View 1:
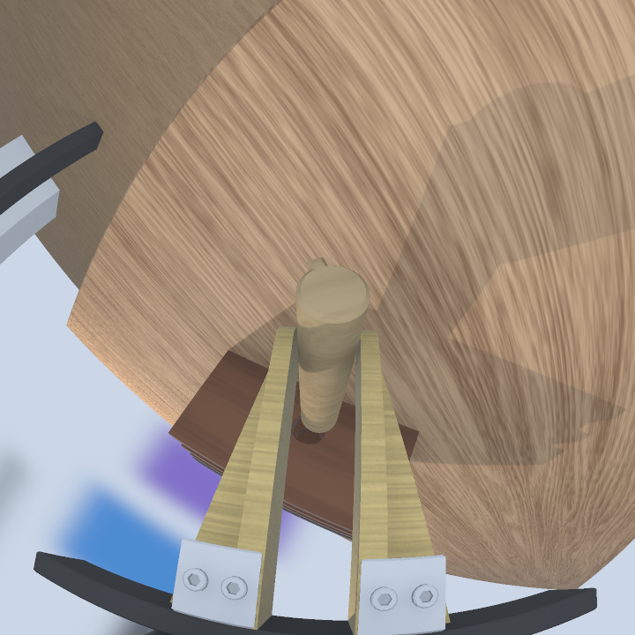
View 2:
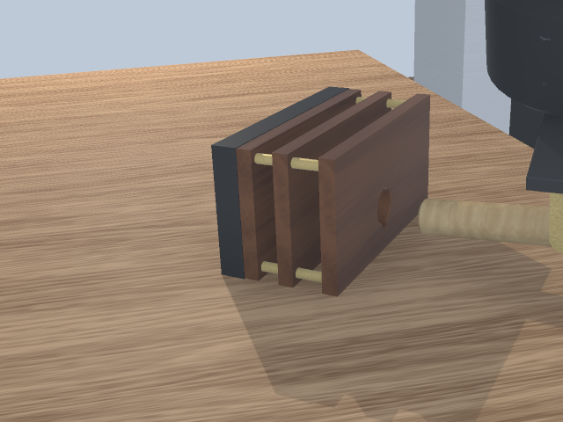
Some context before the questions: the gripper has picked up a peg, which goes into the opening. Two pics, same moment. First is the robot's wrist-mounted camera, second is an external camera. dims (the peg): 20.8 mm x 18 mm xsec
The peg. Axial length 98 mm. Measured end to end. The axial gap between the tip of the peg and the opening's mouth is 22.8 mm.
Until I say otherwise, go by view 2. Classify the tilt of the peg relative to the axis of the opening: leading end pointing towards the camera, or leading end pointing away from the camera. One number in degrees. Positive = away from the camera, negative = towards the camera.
4
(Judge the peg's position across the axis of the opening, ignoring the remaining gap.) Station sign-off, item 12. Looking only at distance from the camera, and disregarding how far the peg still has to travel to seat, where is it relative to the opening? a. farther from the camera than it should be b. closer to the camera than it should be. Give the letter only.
b
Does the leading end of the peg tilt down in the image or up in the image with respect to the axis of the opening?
Down
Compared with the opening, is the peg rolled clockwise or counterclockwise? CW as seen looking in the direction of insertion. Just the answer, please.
Counterclockwise
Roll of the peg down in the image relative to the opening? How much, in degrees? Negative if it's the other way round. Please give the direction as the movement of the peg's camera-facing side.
48
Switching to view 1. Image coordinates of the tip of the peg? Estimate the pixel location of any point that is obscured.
(319, 416)
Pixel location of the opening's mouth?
(309, 428)
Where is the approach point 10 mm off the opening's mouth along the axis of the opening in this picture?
(309, 421)
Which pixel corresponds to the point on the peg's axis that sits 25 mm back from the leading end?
(321, 398)
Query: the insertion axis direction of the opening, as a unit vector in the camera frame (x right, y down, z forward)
[-0.03, 0.64, 0.77]
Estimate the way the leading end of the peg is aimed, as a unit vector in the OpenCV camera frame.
[-0.03, 0.57, 0.82]
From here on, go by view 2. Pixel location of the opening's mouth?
(384, 206)
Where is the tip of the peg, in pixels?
(423, 216)
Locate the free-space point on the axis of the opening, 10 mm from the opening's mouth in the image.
(402, 208)
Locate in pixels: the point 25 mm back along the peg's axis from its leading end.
(473, 220)
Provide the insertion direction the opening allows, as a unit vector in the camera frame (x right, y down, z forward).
[-0.88, -0.13, 0.46]
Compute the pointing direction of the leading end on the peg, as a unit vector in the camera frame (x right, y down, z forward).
[-0.85, -0.07, 0.52]
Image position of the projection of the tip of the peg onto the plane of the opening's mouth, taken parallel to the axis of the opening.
(380, 210)
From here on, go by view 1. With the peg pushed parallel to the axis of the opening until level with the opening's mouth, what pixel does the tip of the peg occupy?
(317, 431)
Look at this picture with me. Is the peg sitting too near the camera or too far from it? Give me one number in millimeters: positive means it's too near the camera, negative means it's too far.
+1.8 mm
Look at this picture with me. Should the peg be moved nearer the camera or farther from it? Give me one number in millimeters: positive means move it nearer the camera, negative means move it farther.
-1.8 mm
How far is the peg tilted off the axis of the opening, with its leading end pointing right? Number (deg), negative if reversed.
0
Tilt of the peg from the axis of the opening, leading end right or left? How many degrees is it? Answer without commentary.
0°
